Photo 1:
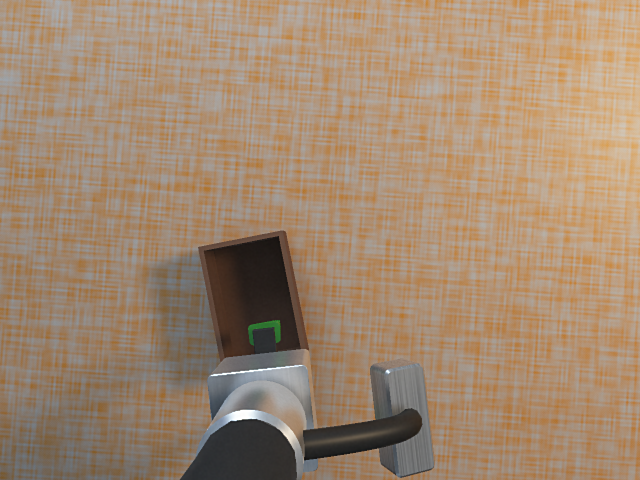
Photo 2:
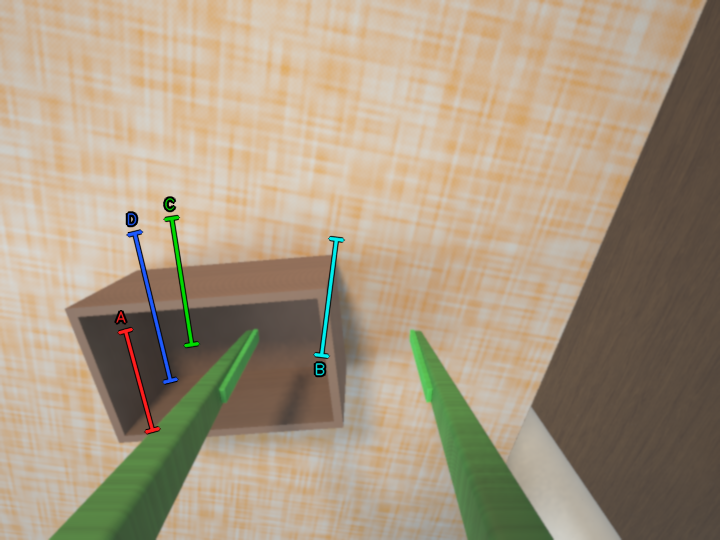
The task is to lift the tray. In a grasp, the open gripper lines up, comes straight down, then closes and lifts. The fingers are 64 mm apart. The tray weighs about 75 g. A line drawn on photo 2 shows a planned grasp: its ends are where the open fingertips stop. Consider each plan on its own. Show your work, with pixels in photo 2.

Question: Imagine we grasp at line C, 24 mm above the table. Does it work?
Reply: Open fingertips: (191, 344) and (171, 218)
Way in: clear.
The fingers overlap it by 24 mm from their tips.
Width at the pads: 4 mm
Once gripped, the pads press on it head-on.
Weight: about 75 g
Center of mass: (236, 338), 37 mm horizontally from the middle of where it's gripped
The pads can hold that.
Answer: Yes

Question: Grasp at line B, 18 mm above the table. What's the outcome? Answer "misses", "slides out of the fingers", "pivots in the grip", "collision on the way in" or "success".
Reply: Open fingertips: (321, 355) and (336, 239)
Way in: clear.
The fingers overlap it by 30 mm from their tips.
Width at the pads: 37 mm
Once gripped, the pads press on it about 20° from head-on.
Weight: about 75 g
Center of mass: (236, 338), 56 mm horizontally from the middle of where it's gripped
The pads can hold that.
Answer: success
